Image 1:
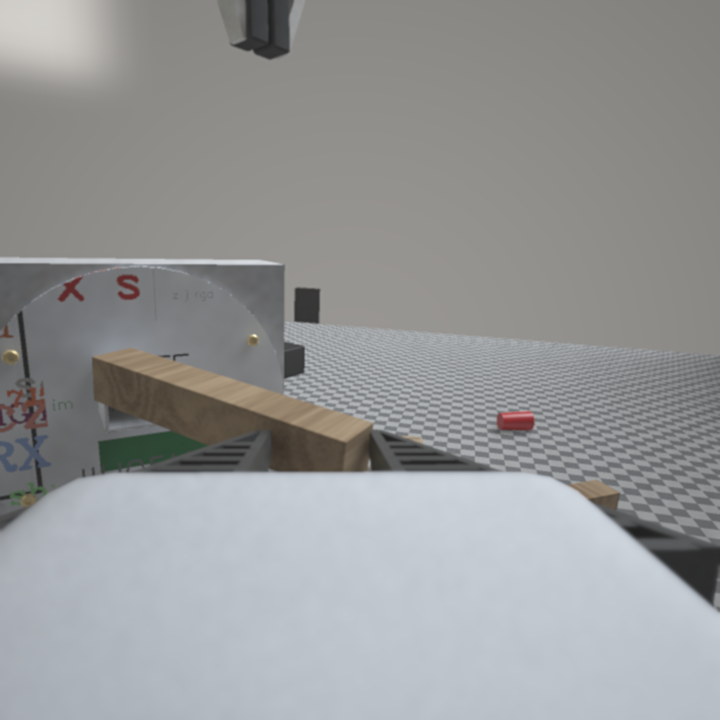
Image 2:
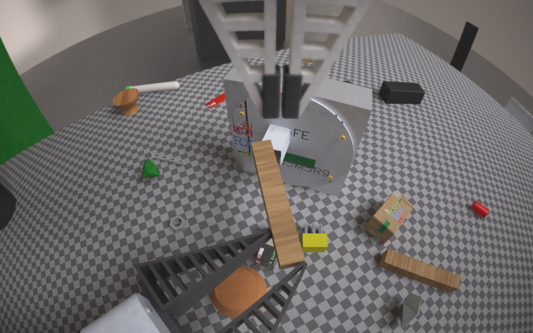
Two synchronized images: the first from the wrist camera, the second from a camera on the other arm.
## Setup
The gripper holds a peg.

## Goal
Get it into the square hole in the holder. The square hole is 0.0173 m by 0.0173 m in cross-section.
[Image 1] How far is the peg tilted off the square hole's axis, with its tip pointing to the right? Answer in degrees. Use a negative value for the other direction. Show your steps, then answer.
Tip at (113, 373)
50 mm back along its center line: (218, 410)
If it were straight, that would be at (134, 416)
The difference has a component of 80.9 px to the right
At about 3.5 px/mm, that's 80.9 / 3.5 = 23.1 mm
Its rear end leans asin(23.1 / 50) = 28° that way, so its tip points to the left
Answer: -28

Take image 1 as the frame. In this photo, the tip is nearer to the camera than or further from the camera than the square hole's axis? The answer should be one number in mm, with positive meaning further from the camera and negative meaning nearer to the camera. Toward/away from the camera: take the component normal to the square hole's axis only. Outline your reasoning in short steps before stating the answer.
Image 1: tip at (113, 373), square hole at (132, 404)
Image 2: tip at (261, 147), square hole at (270, 155)
Let g be the gap along the axis, d the offset away from image 1's camera, and s the offset to the right in image 1
s ≈ -1.2 mm
In image 1 it looks -13.1 mm out along the axis: 0.33 g + 0.94 d + 0.01 s = -13.1
In image 2 it looks -3.5 mm out along the axis: 0.79 g + 0.5 d - 0.35 s = -3.5
Solving: g = 5.0 mm, d = -15.7 mm
Answer: -15.7

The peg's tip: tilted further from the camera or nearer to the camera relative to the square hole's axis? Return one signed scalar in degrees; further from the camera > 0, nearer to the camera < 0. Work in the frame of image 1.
-17
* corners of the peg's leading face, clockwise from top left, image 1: (91, 356), (131, 347), (132, 388), (94, 400)
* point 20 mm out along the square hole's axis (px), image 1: (141, 421)
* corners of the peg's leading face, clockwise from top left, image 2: (251, 142), (270, 139), (270, 151), (252, 154)
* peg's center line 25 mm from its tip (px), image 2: (267, 171)
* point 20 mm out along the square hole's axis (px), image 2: (262, 172)
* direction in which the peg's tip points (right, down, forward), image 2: [-0.21, -0.82, 0.54]
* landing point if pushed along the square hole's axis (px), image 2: (263, 143)
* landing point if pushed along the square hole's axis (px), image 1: (111, 370)
